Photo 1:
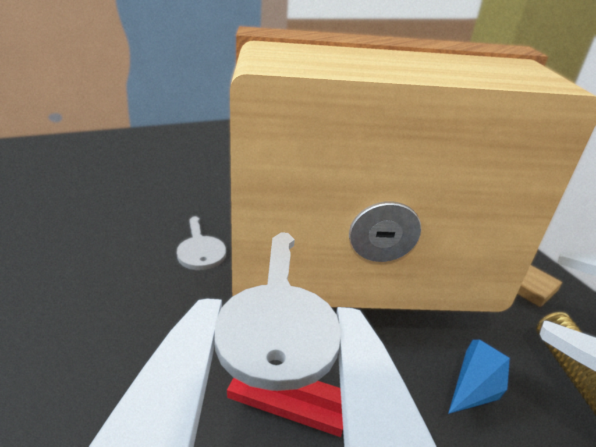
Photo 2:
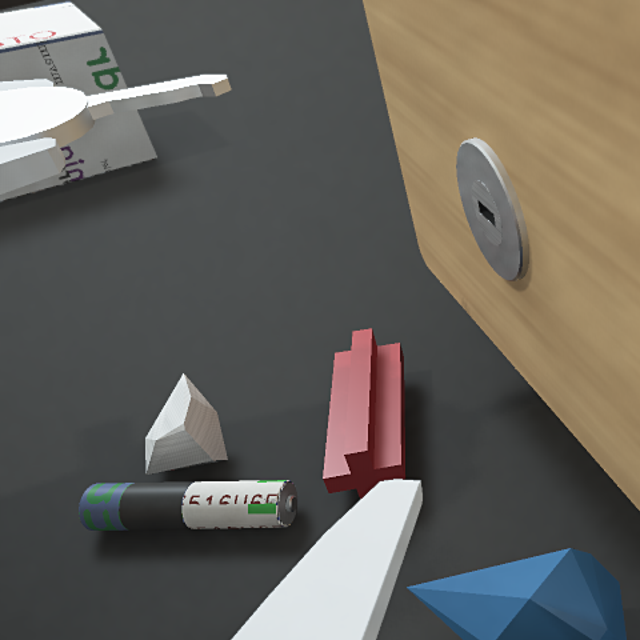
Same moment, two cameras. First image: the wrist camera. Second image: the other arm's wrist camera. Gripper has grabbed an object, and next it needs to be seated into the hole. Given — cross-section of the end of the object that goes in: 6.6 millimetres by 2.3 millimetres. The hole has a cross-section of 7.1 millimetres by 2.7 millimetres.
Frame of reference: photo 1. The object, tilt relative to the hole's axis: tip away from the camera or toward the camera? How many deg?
1 degree away
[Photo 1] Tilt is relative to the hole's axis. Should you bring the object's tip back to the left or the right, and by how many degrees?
The left, 3°
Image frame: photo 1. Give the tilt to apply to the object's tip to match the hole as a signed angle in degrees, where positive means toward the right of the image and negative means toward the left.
-3°
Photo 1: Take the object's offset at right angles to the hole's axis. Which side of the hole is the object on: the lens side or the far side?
the lens side
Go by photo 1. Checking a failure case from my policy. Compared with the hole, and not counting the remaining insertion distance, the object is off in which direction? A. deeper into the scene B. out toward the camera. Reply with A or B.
B
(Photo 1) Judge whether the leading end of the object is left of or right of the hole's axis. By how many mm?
32.2 mm left
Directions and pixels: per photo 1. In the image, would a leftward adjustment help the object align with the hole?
No
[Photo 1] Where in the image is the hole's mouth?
(385, 234)
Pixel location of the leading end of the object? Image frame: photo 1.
(284, 235)
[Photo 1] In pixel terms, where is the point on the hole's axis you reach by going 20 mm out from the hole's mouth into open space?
(396, 269)
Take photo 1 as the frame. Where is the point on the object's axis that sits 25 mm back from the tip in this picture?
(280, 296)
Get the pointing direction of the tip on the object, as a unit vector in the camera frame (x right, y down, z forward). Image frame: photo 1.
[0.02, -0.57, 0.82]
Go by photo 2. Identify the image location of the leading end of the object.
(228, 82)
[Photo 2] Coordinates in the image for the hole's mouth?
(486, 213)
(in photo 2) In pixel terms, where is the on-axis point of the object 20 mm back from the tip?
(108, 105)
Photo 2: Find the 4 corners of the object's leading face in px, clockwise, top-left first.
(225, 74), (227, 77), (231, 90), (229, 86)
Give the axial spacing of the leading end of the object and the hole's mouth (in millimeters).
31.2
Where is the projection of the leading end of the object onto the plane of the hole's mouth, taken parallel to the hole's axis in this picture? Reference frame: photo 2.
(390, 49)
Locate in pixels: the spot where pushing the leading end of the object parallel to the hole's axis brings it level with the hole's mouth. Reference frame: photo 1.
(283, 182)
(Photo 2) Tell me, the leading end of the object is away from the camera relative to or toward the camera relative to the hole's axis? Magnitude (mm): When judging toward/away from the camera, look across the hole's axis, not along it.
28.6 mm away
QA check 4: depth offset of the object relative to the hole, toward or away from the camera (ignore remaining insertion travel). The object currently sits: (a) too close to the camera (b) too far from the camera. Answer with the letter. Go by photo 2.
b
